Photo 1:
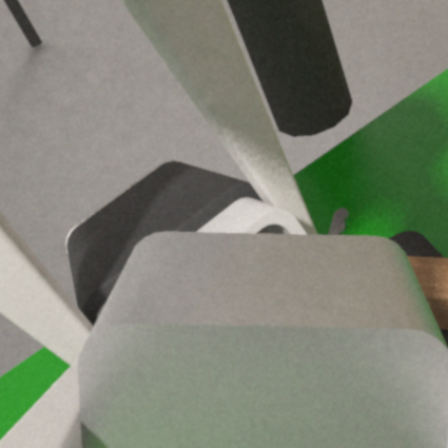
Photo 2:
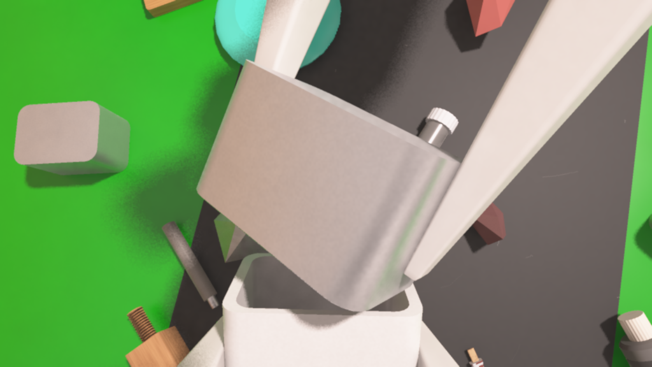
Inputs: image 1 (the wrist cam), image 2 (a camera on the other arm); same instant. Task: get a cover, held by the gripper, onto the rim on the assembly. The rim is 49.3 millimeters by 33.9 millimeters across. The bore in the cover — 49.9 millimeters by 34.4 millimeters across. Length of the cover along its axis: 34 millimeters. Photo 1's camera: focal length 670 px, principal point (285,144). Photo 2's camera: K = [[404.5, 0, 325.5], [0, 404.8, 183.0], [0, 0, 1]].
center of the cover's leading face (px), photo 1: (268,324)
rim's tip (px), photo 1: (238,331)
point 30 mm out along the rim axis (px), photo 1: (285,381)
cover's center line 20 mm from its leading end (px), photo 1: (267,385)
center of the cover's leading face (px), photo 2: (305,234)
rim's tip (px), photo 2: (323,280)
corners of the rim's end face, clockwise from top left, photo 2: (246,252), (401,256), (427,317), (217,312)
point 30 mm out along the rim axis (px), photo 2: (325,174)
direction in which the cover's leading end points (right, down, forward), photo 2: [-0.41, 0.88, 0.23]
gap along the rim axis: 0.0145 m
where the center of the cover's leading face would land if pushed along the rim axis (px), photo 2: (305,285)
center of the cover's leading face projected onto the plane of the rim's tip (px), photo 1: (247,305)

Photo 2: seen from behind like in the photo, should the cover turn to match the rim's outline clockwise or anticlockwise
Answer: anticlockwise

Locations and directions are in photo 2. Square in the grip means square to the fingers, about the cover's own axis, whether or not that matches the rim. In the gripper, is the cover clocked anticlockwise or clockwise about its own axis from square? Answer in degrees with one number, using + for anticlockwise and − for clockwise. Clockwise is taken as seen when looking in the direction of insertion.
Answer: 0

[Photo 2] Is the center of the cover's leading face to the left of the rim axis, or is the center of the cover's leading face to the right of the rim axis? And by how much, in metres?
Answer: 0.0049 m left

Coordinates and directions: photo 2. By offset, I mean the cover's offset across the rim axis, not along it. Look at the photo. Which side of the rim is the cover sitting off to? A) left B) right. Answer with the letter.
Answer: A

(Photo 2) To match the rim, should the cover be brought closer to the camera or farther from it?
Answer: Farther

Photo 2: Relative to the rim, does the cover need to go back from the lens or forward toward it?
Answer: Back from the lens, 3.1 mm.

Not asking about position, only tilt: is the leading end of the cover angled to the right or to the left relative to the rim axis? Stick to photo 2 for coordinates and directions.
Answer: left

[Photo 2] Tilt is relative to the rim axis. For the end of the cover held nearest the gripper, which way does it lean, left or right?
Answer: right
